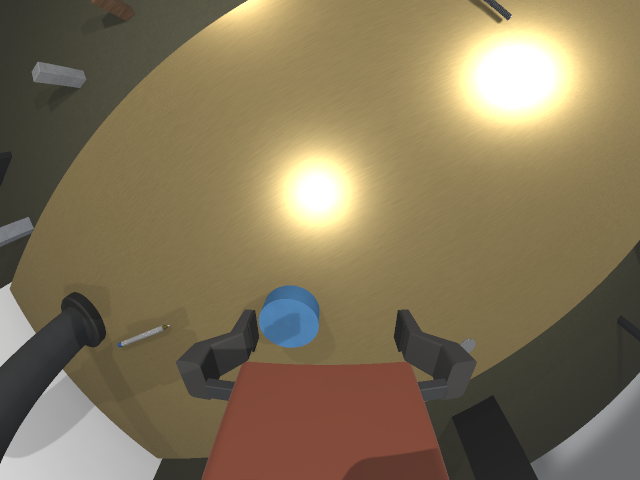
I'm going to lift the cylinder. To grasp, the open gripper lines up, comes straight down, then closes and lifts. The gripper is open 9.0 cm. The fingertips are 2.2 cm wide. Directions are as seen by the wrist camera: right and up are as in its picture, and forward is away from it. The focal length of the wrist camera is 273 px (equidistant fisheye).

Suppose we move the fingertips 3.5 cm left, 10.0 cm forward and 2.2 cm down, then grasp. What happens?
It's held firmly, and lifts cleanly.

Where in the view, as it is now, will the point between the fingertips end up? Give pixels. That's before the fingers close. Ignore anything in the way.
[289, 315]

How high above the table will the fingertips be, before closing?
1.3 cm
